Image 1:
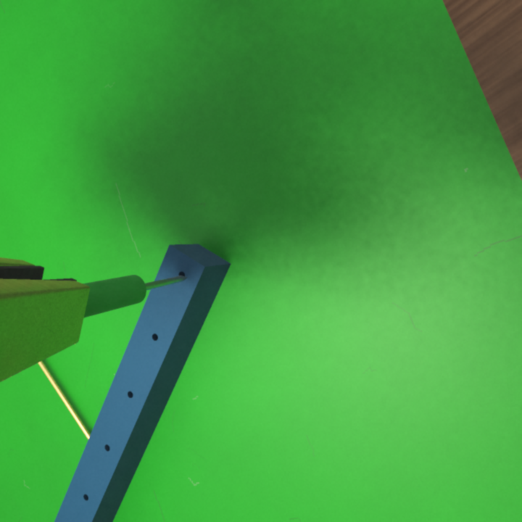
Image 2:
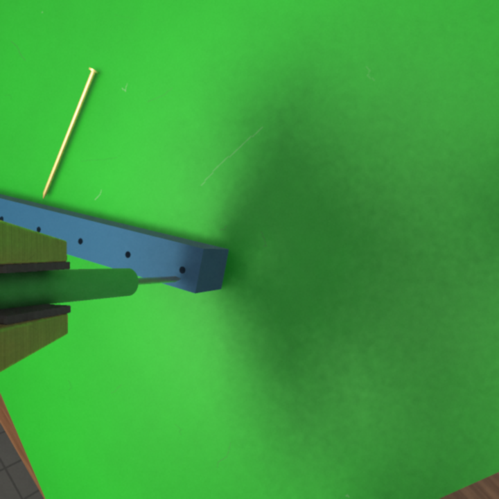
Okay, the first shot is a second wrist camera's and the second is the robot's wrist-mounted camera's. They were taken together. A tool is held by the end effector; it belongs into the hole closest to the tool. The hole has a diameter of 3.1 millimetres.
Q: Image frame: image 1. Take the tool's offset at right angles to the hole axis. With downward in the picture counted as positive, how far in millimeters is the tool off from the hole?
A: +1.2 mm

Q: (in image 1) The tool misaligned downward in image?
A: Yes

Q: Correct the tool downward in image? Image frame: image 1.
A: No

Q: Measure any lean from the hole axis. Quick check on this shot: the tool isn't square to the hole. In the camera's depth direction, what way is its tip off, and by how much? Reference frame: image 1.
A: Toward the camera, 2°

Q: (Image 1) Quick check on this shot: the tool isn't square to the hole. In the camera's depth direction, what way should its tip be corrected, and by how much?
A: Away from the camera, 2°

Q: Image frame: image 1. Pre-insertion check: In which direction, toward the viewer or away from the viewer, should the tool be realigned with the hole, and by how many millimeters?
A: Away from the viewer, 3.3 mm

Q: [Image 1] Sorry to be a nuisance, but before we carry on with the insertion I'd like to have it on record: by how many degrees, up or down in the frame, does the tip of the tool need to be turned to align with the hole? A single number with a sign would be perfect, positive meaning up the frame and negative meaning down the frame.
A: -2°
